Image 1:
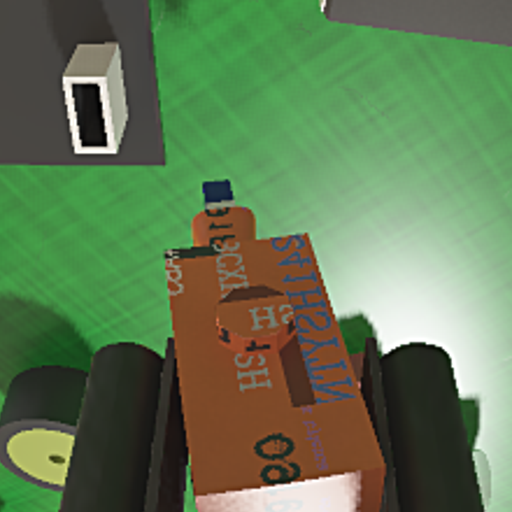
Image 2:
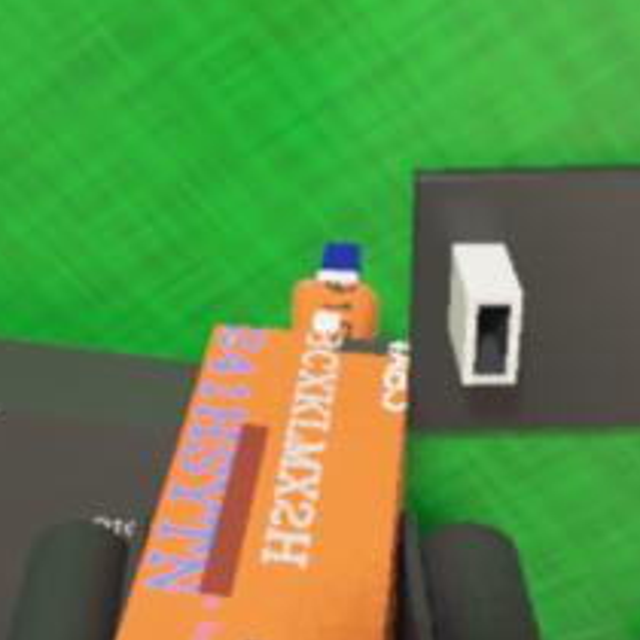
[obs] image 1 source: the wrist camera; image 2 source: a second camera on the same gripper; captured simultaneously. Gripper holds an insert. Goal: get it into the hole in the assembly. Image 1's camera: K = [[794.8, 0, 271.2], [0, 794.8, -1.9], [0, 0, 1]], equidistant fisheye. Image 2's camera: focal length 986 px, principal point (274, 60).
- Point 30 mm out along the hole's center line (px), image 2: (544, 507)
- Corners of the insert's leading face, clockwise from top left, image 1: (203, 182), (227, 179), (230, 230), (208, 232)
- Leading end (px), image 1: (217, 206)
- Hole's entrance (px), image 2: (491, 340)
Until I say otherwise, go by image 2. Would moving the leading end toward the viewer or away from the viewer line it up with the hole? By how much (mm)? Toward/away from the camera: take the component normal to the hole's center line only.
20 mm away
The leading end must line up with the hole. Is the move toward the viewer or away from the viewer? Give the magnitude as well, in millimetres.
20 mm away
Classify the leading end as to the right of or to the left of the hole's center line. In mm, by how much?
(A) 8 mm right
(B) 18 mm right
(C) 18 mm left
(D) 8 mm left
C
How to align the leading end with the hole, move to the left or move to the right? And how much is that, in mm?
18 mm right
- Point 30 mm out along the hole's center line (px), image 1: (49, 223)
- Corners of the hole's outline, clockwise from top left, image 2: (476, 303), (512, 302), (506, 375), (472, 376)
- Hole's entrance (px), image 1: (89, 116)
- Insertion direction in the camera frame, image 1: [0.00, -0.39, 0.92]
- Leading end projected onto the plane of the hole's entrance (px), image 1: (219, 188)
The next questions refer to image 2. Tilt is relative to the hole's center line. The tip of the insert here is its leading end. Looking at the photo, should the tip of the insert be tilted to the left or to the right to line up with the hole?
To the left.
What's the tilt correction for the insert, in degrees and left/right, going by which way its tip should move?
10° left
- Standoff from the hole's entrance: 5 mm
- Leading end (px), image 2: (345, 276)
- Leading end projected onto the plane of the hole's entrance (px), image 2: (342, 253)
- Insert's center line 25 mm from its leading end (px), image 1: (236, 302)
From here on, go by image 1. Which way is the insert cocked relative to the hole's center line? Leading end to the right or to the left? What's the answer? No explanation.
Left
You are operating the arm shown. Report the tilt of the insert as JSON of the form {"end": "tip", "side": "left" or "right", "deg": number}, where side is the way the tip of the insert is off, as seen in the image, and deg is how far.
{"end": "tip", "side": "left", "deg": 9}
